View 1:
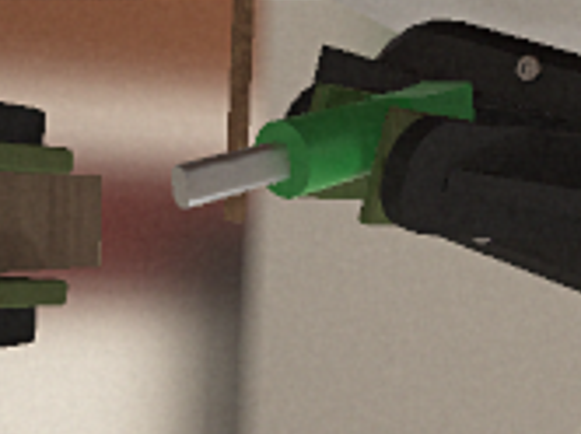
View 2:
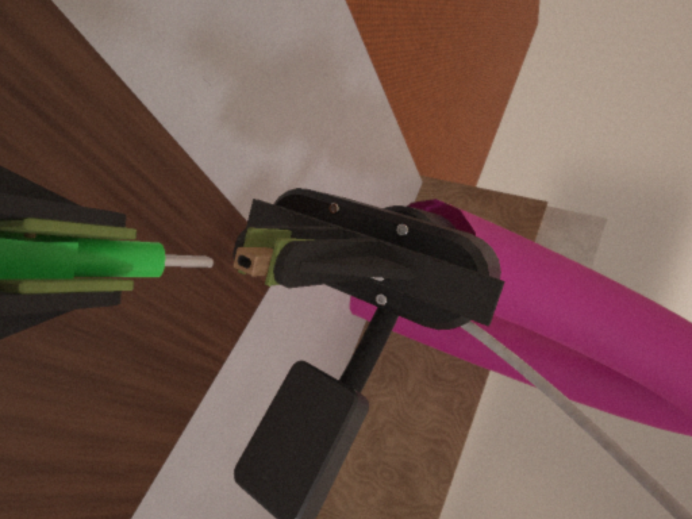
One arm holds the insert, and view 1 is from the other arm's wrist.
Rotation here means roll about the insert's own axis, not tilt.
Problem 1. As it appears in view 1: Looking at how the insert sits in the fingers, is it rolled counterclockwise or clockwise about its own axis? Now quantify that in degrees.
14 deg counterclockwise
